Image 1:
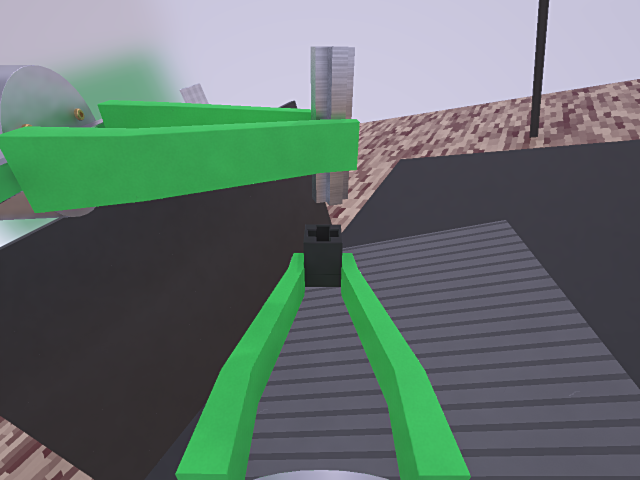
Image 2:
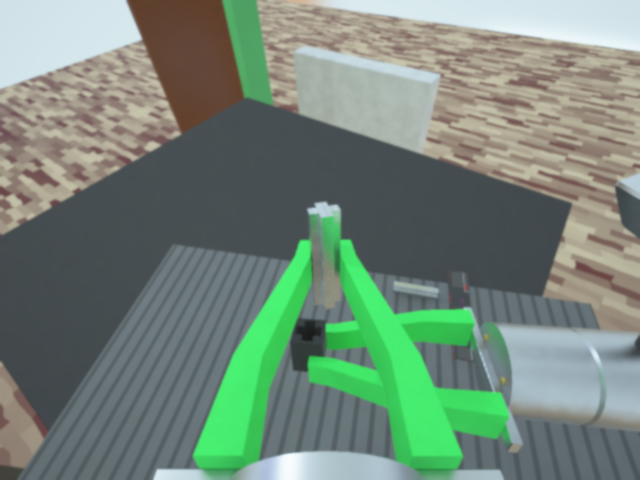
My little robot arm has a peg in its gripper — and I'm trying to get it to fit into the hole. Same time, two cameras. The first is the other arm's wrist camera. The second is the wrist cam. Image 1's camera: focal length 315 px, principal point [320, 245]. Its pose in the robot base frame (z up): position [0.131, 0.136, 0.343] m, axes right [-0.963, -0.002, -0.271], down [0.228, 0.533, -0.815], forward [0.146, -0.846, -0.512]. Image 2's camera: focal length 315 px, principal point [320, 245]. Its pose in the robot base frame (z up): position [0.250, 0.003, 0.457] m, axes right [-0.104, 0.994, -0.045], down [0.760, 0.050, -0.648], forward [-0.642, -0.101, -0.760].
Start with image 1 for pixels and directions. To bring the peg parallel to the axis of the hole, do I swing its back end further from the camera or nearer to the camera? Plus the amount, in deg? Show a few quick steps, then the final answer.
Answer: If it were straight, the peg would be seen about 66° from end-on
It's seen about 67° from end-on
Its back end leans 67 - 66 = 1° further from the camera, so its tip points nearer to the camera
Final answer: nearer, 1°
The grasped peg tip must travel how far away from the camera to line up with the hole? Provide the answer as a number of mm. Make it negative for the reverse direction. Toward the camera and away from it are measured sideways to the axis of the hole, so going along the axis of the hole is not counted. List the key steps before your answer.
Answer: Image 1: tip at [329, 198], hole at [323, 232]
Image 2: tip at [326, 299], hole at [308, 330]
Let g be the gap along the axis, d the offset away from image 1's camera, and s the offset to the right in image 1
s ≈ 3.6 mm
In image 1 it looks 17.4 mm out along the axis: 0.87 g + 0.5 d - 0.01 s = 17.4
In image 2 it looks 12.8 mm across the axis (right is positive): -0.98 d + 0.2 s = 12.8
Solving: g = 27.1 mm, d = -12.3 mm
Final answer: 12.3
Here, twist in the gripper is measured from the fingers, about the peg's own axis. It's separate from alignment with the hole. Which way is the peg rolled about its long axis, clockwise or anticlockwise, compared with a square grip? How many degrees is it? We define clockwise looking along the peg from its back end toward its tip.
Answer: anticlockwise, 13°
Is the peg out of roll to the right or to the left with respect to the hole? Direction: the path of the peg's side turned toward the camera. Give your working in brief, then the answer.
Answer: Across its tip, its midline runs from [314, 200] to [345, 196]
Matched to the hole, that would run from [313, 198] to [346, 198]
So it's rolled about 19° to the right
Final answer: right
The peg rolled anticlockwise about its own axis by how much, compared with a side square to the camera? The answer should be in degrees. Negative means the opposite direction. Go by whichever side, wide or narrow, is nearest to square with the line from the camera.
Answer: 21
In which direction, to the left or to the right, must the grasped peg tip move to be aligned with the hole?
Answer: left
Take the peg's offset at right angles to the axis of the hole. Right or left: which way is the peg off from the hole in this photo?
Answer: It's off to the right.
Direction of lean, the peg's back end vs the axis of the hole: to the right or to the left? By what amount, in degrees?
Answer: 0°
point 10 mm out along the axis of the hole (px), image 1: [323, 217]
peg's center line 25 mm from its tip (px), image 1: [330, 148]
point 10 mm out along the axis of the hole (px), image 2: [308, 320]
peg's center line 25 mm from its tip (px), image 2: [325, 268]
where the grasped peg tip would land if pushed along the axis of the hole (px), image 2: [327, 327]
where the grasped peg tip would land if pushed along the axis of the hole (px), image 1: [329, 244]
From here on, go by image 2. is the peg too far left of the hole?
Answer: no
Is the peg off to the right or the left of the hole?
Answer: It's off to the right.
